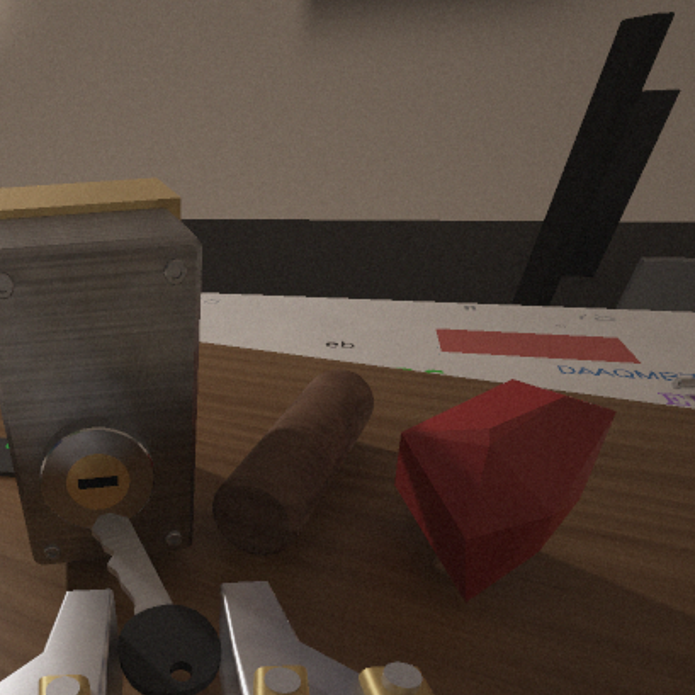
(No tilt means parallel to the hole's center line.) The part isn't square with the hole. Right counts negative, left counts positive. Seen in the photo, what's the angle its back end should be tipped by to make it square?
13°
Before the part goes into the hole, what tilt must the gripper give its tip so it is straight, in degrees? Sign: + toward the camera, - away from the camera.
-11°
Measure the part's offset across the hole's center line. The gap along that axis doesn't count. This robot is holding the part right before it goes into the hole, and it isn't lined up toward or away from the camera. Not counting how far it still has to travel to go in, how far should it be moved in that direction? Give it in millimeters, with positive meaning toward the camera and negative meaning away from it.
+1.6 mm
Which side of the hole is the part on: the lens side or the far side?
the far side
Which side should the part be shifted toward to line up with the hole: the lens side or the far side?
the lens side
